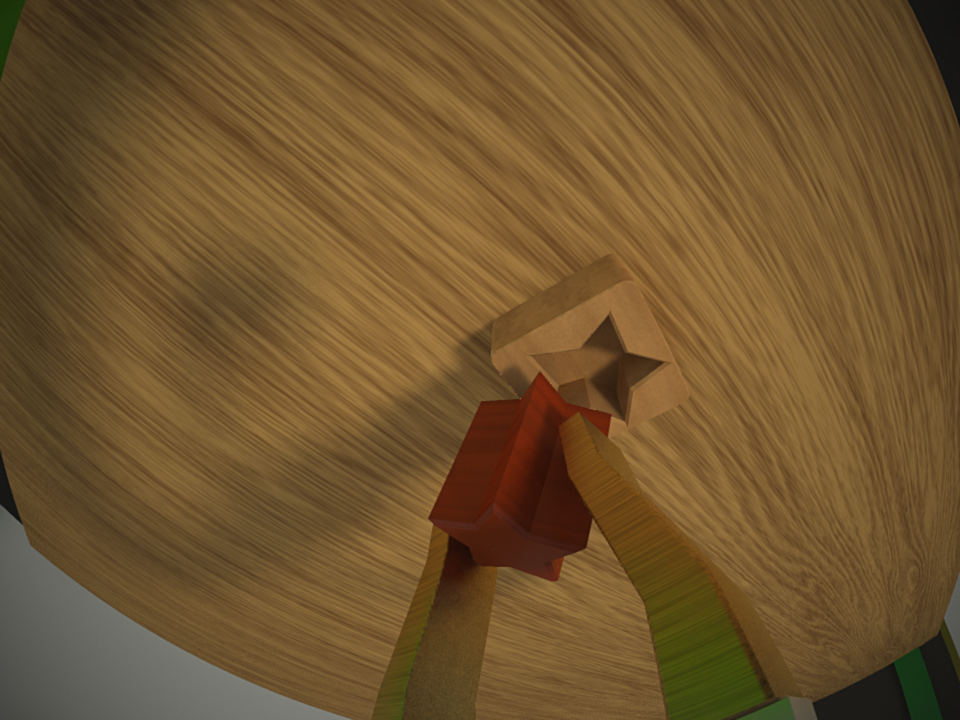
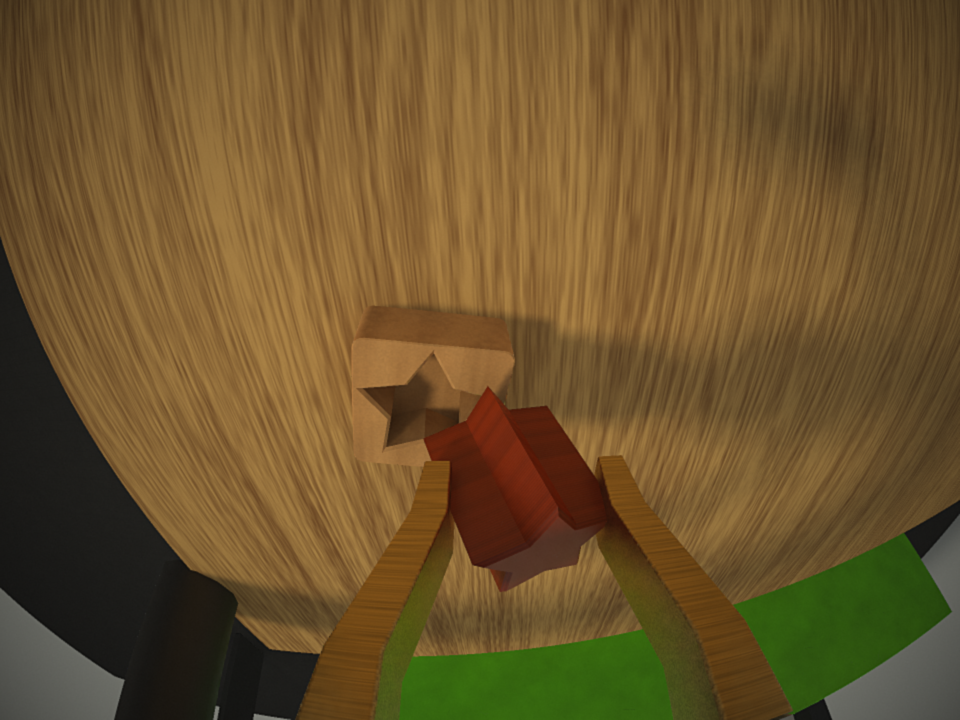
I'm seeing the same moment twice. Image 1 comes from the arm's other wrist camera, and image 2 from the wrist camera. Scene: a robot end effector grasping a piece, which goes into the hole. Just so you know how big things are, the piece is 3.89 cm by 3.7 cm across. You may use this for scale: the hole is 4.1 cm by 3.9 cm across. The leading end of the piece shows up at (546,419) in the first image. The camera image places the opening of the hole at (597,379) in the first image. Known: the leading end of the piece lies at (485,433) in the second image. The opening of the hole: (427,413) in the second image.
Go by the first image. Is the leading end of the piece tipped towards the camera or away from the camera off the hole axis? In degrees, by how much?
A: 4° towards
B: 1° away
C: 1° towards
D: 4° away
A
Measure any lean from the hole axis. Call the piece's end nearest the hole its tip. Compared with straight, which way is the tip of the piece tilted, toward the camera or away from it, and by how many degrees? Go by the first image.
Toward the camera, 4°
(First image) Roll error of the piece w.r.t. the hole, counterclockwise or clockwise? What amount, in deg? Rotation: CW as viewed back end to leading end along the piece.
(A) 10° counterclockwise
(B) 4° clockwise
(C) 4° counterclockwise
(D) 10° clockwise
A
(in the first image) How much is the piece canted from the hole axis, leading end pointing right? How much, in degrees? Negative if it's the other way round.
17
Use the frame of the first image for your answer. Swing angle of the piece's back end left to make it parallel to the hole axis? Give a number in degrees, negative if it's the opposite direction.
-17
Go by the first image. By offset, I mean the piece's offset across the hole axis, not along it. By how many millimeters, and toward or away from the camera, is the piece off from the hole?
6.1 mm away from the camera.
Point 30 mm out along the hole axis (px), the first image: (614,450)
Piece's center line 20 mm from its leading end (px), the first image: (530,473)
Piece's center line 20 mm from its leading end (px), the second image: (511,483)
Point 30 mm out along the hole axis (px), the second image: (424,486)
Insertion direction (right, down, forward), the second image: [-0.07, -0.54, 0.84]
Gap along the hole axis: 7.2 mm
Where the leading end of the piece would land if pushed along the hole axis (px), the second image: (484,418)
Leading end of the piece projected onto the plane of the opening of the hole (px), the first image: (545,404)
